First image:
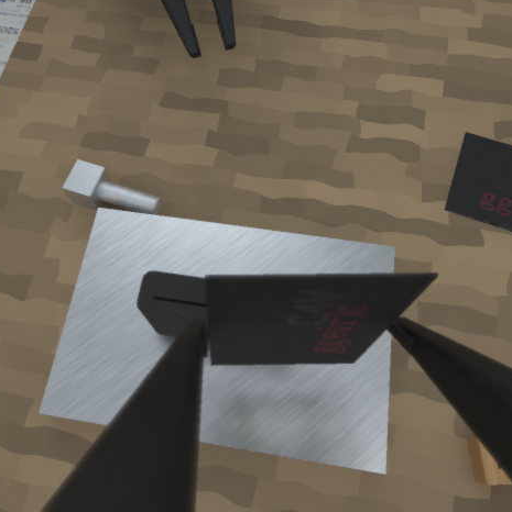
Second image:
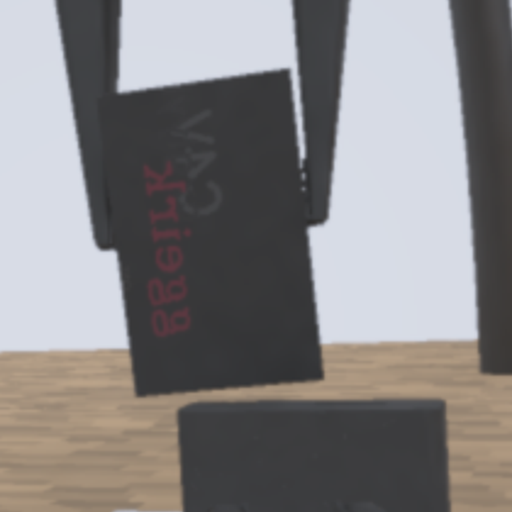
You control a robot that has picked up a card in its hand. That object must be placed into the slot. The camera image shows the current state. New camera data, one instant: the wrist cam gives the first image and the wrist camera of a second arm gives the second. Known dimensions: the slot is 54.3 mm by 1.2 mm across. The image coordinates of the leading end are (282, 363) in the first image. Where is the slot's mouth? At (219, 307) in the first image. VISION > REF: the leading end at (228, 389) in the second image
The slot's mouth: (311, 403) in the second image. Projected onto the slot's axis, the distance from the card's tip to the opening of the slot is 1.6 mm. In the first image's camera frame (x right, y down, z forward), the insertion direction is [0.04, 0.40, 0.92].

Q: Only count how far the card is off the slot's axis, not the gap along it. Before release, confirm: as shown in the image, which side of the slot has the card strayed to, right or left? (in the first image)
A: Right
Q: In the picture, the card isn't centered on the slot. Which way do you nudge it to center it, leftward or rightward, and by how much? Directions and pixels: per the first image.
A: Leftward, 24.1 mm
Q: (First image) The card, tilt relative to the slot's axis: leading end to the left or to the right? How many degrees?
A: Left, 3°
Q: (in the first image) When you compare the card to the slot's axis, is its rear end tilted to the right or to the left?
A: Right
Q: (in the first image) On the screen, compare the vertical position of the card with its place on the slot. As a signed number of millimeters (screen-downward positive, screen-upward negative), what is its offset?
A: +22.5 mm
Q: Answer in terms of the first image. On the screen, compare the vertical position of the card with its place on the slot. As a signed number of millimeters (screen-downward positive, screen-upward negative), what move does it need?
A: -22.5 mm
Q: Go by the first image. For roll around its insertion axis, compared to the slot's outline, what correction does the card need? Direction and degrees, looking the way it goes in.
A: Clockwise 10°
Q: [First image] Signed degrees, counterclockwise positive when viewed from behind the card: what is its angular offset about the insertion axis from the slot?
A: +10
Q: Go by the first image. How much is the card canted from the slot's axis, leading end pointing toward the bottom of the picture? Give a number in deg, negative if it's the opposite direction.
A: 4
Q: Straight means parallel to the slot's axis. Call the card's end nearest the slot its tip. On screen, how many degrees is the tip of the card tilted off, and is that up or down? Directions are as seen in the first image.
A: 4°, down
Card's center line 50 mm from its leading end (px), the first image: (300, 323)
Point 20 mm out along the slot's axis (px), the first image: (216, 293)
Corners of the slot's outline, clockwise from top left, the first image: (156, 296), (284, 315), (284, 318), (155, 299)
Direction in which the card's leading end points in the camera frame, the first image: [-0.01, 0.46, 0.89]
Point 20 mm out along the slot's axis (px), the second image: (307, 326)
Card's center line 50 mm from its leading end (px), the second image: (207, 213)
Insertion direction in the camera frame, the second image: [0.06, 1.00, 0.06]
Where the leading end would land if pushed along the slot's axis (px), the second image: (228, 394)
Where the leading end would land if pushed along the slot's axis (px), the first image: (282, 364)
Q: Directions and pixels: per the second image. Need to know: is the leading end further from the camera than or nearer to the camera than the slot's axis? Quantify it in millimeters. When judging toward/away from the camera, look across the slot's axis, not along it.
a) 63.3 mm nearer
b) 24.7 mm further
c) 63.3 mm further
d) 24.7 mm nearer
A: b
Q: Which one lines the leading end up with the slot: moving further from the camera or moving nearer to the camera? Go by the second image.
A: Nearer
